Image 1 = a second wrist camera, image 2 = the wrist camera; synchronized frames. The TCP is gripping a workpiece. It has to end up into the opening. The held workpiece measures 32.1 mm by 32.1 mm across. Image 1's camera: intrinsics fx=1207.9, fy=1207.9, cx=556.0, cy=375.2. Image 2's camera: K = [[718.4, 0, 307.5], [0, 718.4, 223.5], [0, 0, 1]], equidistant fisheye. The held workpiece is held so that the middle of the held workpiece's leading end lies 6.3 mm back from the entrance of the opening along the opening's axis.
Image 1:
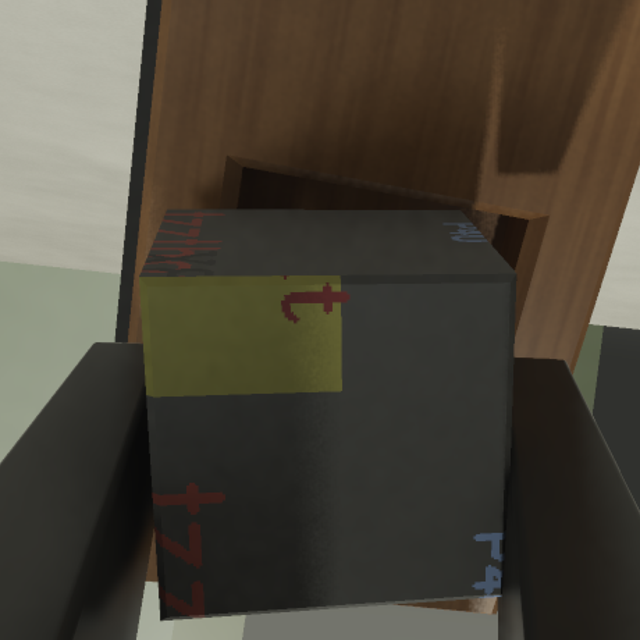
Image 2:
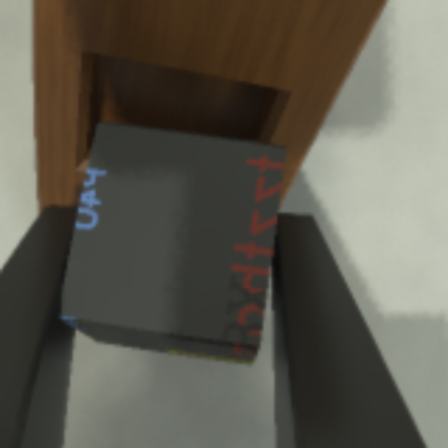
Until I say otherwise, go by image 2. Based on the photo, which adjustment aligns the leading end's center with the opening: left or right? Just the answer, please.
Left
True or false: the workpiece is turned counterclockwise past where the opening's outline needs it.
True
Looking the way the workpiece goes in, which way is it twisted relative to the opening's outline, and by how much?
Counterclockwise, 10°
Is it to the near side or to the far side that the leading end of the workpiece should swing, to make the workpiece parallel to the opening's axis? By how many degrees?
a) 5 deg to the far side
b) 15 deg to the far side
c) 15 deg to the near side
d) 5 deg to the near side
b
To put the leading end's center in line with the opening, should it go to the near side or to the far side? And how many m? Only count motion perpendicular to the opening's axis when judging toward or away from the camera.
0.000 m
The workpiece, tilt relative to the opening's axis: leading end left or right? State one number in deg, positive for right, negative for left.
2
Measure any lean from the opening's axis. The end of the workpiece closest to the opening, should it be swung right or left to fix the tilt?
It should be swung left.
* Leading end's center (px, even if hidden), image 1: x=319, y=346
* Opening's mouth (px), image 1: x=364, y=325
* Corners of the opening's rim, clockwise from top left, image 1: x=241, y=173, x=531, y=226, x=467, y=452, x=206, y=418
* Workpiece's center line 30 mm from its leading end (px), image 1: x=334, y=436
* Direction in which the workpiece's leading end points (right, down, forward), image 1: [-0.23, -0.30, 0.93]
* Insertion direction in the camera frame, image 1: [-0.15, -0.54, 0.83]
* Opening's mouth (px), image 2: x=172, y=133
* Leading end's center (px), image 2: x=195, y=164
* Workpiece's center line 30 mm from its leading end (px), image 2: x=169, y=323
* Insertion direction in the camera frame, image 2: [0.02, -0.86, 0.51]
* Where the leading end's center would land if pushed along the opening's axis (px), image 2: x=199, y=138
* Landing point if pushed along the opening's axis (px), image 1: x=320, y=319
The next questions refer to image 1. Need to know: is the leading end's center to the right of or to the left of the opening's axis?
Left
